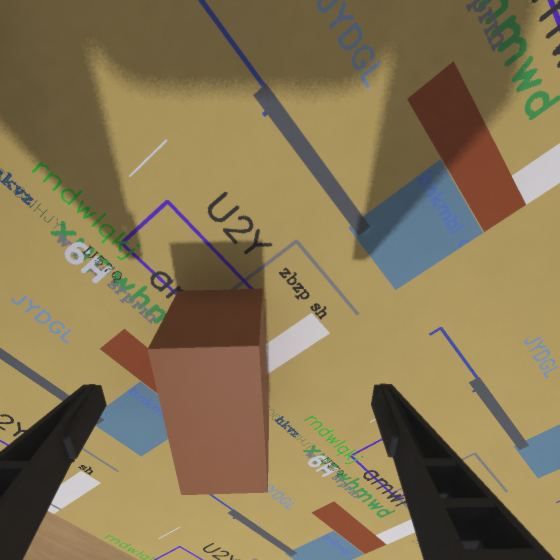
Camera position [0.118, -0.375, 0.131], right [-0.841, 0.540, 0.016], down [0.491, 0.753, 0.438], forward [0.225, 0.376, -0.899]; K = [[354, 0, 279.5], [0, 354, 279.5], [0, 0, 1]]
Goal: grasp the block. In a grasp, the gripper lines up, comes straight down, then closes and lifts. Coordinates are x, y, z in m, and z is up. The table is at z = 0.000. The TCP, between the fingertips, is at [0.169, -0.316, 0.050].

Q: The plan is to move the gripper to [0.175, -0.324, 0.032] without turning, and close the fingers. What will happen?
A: It's held firmly, and lifts cleanly.

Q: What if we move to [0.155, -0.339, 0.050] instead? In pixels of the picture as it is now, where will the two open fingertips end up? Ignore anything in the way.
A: [77, 316] and [379, 317]

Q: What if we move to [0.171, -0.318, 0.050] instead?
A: [94, 390] and [363, 389]

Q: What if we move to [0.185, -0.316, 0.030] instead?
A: [97, 371] and [319, 371]
